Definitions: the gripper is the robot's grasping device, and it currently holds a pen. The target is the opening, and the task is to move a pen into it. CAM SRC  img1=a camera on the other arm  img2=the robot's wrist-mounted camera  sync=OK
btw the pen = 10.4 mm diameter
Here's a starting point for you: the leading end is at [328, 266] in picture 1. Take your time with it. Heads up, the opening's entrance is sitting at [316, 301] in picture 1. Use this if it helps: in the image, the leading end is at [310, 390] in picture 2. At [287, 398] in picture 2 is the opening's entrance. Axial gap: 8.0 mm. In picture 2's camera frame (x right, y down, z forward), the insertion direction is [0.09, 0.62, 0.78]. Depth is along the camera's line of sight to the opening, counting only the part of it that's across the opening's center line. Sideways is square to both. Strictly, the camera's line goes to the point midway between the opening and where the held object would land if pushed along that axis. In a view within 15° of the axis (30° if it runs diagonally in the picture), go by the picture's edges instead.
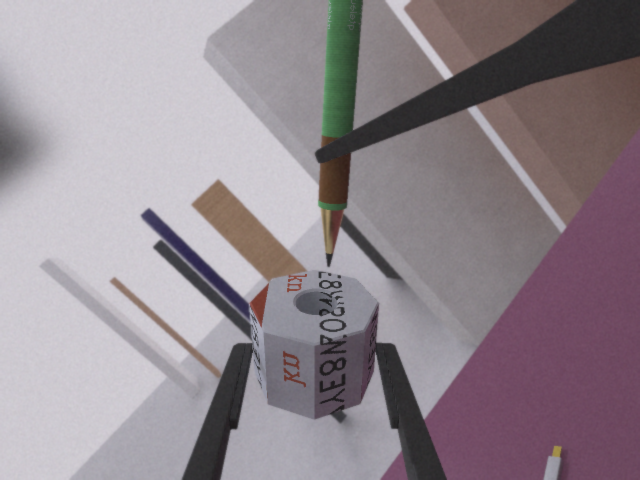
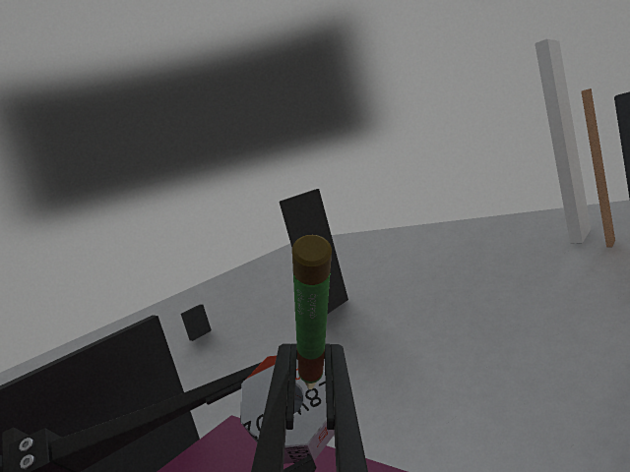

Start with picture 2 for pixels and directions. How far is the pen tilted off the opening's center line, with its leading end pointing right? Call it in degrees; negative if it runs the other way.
-5
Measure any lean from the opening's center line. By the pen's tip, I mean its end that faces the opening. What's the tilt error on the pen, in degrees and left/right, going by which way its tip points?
5° left
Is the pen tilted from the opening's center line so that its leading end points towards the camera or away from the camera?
Away
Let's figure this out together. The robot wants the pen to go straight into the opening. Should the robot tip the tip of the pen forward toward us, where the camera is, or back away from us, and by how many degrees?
Forward toward us, 2 degrees.
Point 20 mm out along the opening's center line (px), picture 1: [316, 251]
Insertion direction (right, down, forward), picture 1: [0.00, 0.90, 0.44]
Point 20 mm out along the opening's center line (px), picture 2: [280, 383]
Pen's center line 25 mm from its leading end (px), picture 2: [310, 369]
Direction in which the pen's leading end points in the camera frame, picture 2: [-0.01, 0.62, 0.78]
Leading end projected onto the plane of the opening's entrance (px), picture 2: [312, 396]
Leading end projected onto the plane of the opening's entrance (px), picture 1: [328, 285]
